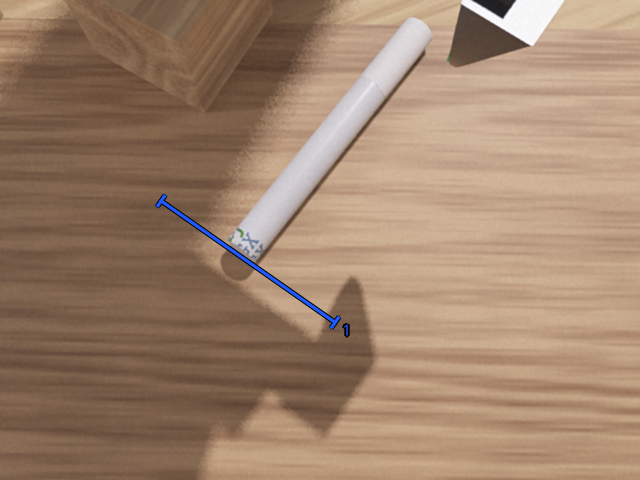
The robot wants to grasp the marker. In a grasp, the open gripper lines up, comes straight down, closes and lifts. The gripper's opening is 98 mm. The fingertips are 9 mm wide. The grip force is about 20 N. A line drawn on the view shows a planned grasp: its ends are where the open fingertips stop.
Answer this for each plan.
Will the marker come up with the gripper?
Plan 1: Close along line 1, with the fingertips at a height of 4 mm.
Yes
